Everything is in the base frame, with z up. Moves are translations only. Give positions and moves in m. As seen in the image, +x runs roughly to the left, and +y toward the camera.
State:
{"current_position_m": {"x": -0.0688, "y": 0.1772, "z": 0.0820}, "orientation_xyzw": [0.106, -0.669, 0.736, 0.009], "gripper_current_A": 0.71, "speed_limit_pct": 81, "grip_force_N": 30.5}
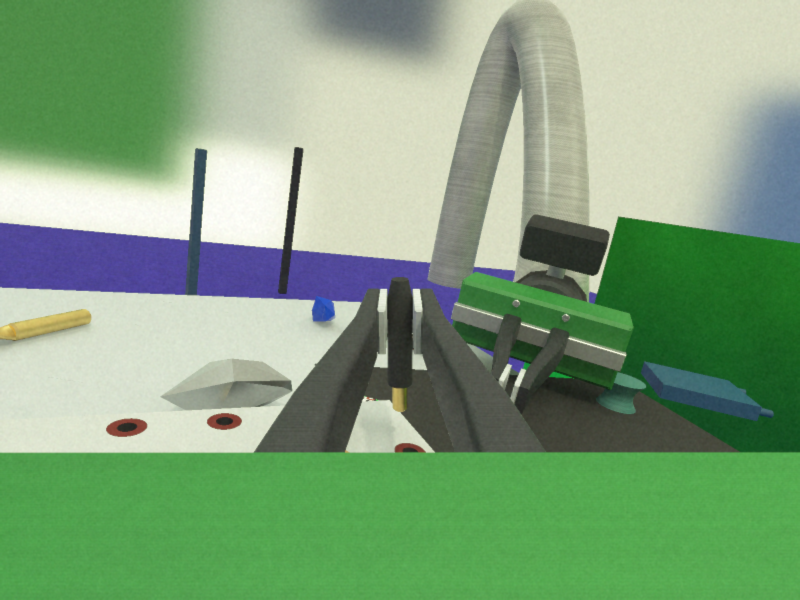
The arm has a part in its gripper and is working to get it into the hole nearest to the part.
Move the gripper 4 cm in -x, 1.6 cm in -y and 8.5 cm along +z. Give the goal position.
{"x": -0.1088, "y": 0.1612, "z": 0.1670}

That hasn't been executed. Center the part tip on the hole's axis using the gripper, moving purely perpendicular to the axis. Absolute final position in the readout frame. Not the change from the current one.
{"x": -0.0756, "y": 0.1845, "z": 0.0820}

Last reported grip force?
30.5 N
